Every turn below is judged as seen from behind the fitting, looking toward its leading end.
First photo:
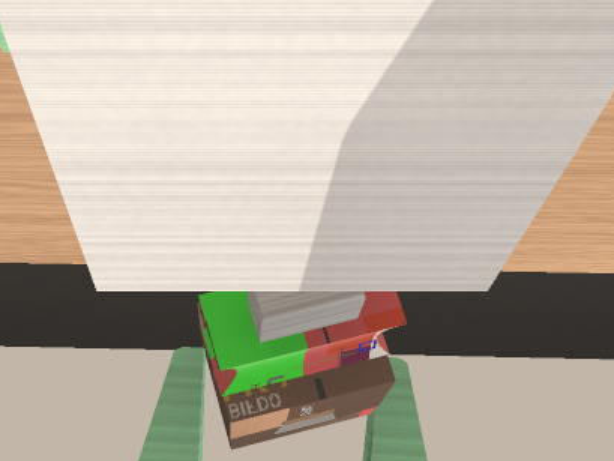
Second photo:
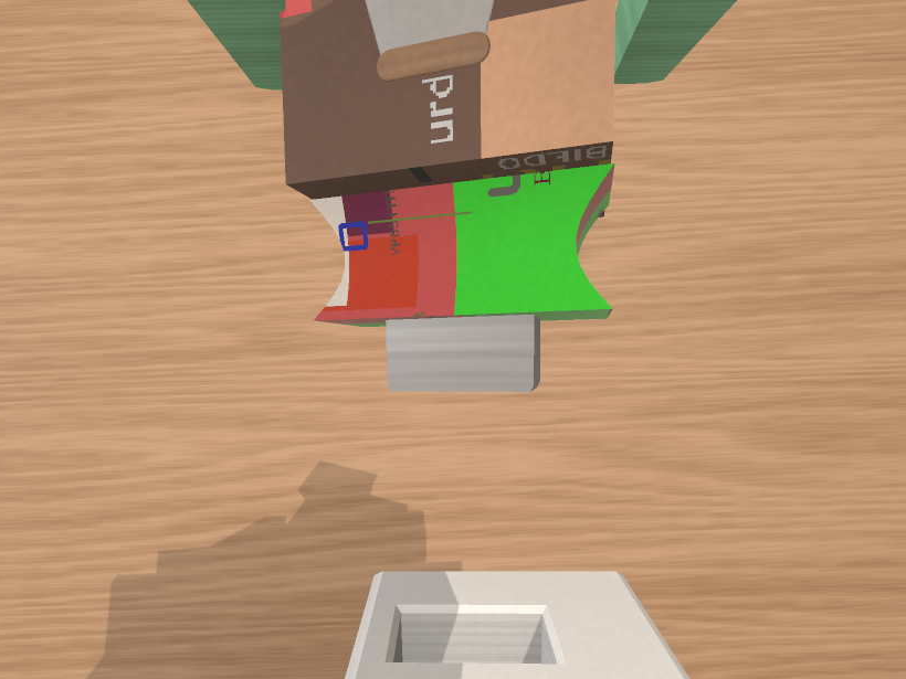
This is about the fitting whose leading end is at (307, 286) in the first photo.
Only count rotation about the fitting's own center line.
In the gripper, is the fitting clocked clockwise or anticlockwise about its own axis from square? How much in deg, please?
Clockwise, 18°
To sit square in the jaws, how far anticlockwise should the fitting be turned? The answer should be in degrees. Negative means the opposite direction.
18
